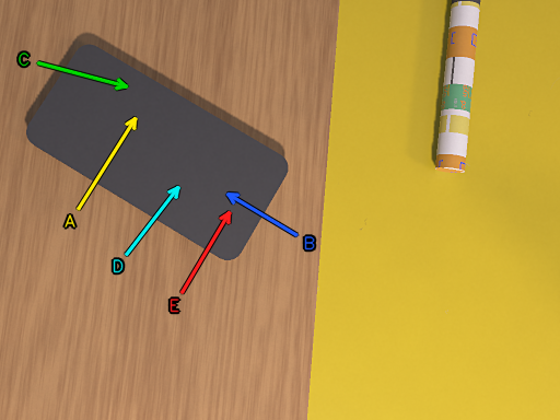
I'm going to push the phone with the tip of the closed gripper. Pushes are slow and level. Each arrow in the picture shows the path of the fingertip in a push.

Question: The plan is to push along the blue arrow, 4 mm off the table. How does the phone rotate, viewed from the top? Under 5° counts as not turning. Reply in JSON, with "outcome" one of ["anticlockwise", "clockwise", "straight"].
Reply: {"outcome": "straight"}

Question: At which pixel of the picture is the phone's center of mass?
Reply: (157, 150)

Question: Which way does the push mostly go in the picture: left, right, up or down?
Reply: left
